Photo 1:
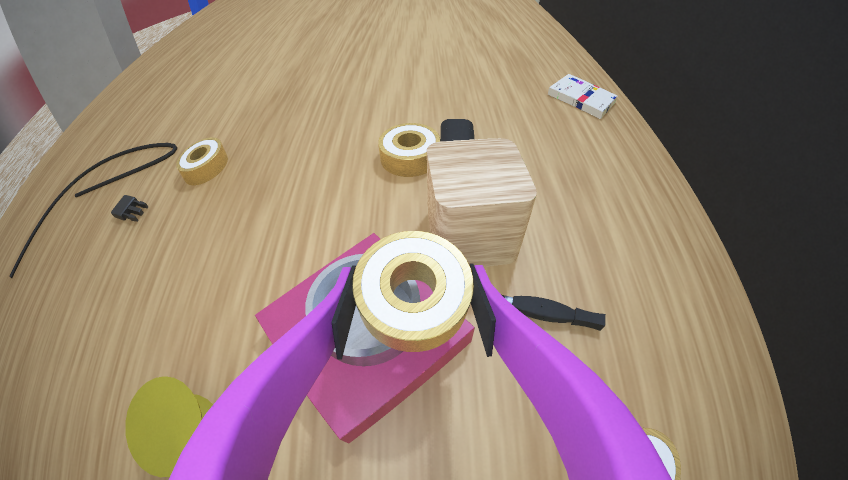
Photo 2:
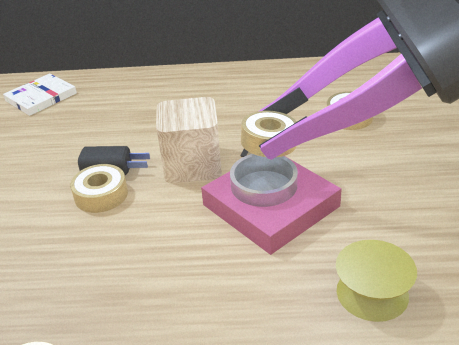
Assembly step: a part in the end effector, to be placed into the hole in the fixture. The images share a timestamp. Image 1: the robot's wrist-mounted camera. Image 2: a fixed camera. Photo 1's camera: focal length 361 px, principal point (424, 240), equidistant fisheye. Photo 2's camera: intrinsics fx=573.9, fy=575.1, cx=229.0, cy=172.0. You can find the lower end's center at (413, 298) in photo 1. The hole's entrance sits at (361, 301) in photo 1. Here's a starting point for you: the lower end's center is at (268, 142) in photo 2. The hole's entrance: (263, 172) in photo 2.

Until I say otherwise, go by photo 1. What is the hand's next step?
Tilt the part's rear end 6 deg away from the viewer, pivoting on its lower end. Move the part 22 mm to the left and 11 mm away from the viewer. Then push it straight in.
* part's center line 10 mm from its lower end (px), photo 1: (413, 288)
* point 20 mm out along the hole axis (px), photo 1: (353, 278)
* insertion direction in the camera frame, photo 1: [0.02, 0.61, 0.79]
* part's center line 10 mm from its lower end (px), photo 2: (269, 131)
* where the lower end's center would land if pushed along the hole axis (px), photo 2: (268, 154)
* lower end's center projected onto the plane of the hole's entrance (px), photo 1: (414, 311)
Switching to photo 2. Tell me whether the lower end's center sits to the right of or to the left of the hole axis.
right
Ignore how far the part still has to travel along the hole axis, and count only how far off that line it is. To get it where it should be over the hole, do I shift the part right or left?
left
